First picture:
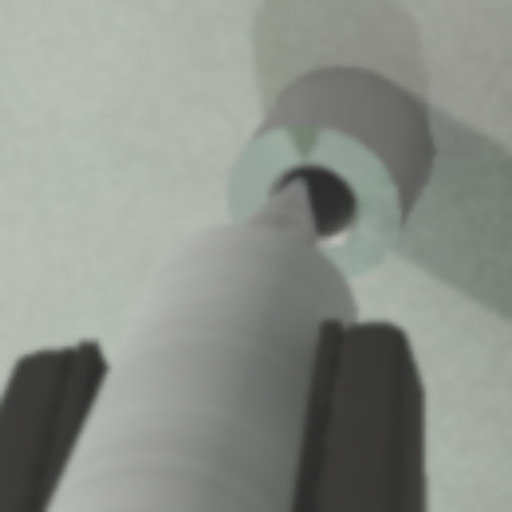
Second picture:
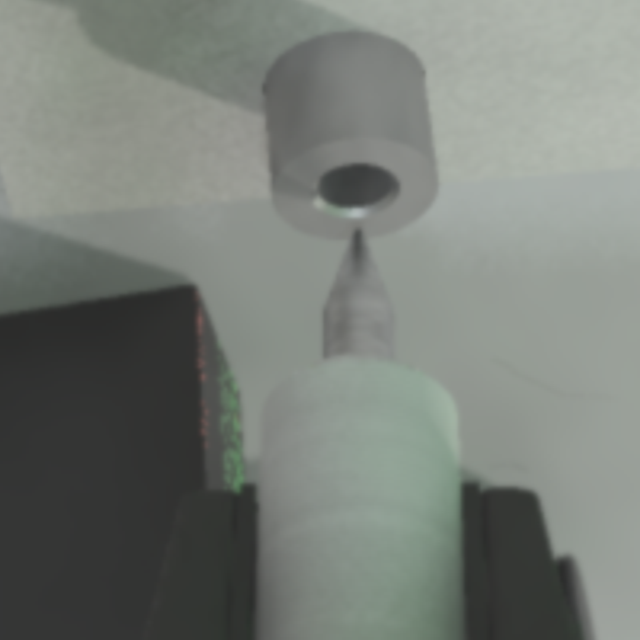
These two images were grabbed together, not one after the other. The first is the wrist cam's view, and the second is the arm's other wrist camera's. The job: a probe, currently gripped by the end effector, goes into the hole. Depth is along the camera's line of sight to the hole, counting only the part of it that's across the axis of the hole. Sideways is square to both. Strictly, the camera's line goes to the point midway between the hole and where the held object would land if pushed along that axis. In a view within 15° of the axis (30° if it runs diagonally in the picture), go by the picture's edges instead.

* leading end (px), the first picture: (299, 182)
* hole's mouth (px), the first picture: (314, 206)
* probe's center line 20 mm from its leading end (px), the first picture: (235, 361)
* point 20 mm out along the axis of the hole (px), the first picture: (219, 364)
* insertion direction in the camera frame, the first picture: [0.11, -0.44, 0.89]
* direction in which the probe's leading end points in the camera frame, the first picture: [0.02, -0.49, 0.87]
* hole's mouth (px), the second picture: (355, 191)
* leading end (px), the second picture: (358, 231)
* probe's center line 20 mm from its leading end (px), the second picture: (359, 481)
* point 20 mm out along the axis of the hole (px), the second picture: (382, 450)
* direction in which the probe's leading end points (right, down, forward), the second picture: [0.03, -0.76, 0.64]
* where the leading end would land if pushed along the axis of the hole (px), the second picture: (356, 212)
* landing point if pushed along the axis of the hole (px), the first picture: (306, 171)

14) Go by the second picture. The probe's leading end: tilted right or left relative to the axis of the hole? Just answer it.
right

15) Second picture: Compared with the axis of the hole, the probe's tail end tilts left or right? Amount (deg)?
left, 4 deg

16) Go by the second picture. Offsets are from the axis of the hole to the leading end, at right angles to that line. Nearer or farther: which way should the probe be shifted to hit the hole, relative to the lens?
Nearer

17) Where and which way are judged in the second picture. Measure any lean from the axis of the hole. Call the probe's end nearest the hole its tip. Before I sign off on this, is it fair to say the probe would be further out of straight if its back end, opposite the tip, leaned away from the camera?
No
